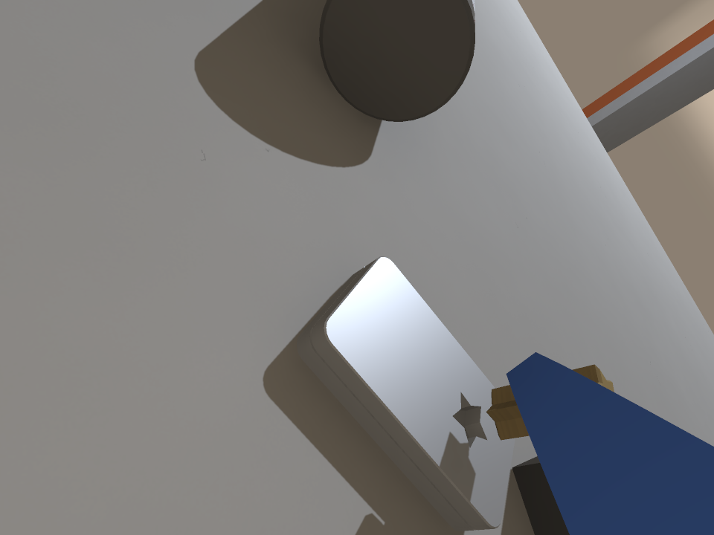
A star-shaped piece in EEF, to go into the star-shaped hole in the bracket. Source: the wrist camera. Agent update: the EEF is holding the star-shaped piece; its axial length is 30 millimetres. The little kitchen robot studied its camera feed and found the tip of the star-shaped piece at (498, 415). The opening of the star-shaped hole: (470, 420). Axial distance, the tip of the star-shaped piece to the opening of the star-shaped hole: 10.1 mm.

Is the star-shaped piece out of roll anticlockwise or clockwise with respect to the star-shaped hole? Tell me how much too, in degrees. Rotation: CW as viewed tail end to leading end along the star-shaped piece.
Anticlockwise, 1 degree
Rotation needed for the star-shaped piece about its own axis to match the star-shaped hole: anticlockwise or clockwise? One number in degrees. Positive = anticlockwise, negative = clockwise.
-1
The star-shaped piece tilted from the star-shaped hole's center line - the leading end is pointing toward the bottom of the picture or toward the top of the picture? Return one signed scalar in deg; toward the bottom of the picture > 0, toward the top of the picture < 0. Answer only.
-3
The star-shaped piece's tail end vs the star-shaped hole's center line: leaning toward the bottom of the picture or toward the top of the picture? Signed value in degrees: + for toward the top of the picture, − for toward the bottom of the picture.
-3
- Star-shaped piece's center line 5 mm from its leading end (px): (514, 412)
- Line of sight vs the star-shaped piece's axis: 61 degrees
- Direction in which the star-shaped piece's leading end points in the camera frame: [-0.69, 0.38, 0.62]
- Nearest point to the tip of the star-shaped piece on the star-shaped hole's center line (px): (499, 412)
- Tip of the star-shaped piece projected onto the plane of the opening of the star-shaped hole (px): (469, 422)
